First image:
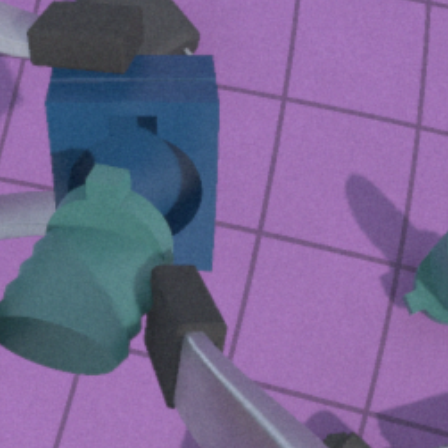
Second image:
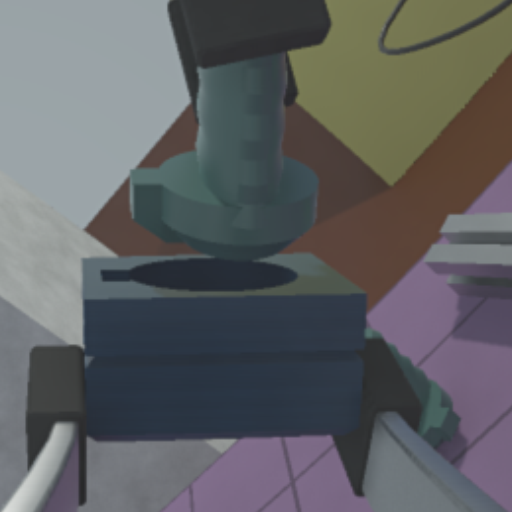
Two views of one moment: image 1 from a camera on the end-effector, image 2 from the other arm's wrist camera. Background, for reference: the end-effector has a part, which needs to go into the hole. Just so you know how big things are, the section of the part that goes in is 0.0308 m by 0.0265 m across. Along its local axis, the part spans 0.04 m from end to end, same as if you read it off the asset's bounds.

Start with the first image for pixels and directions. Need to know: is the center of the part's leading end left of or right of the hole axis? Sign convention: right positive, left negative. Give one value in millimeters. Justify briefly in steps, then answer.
Leading end at (121, 222), hole at (135, 191)
Gap along the axis ≈ 6.7 mm
Pushed straight in, it lands at (122, 204)
Its miss has a component of 11.7 px left
Scale that way ≈ 4.5 px/mm
Offset = 11.7 / 4.5 = 2.6 mm
Final answer: -2.6
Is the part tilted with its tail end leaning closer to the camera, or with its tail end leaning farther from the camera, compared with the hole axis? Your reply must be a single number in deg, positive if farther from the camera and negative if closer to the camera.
1
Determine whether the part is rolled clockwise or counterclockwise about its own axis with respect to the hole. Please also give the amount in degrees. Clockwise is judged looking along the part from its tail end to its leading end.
clockwise, 1°
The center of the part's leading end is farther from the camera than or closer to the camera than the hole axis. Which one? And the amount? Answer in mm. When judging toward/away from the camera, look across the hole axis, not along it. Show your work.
The first image: leading end at (121, 222), hole at (135, 191)
The second image: leading end at (235, 236), hole at (211, 273)
Let g be the gap along the axis, d the offset away from the first image's camera, and s the offset to the right in the first image
s ≈ -2.6 mm
In the first image it looks 6.9 mm out along the axis: 0.58 g + 0.82 d + 0.01 s = 6.9
In the second image it looks 6.1 mm out along the axis: 0.98 g + 0.01 d + 0.19 s = 6.1
Solving: g = 6.7 mm, d = 3.7 mm
Final answer: farther, 3.7 mm
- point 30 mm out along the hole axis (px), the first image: (129, 281)
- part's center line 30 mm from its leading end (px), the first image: (69, 312)
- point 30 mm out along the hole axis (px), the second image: (209, 96)
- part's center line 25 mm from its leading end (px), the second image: (240, 92)
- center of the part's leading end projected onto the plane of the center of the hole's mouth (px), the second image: (234, 276)
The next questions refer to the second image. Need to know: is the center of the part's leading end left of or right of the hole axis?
right
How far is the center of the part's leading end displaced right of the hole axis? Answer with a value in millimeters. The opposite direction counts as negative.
3.9
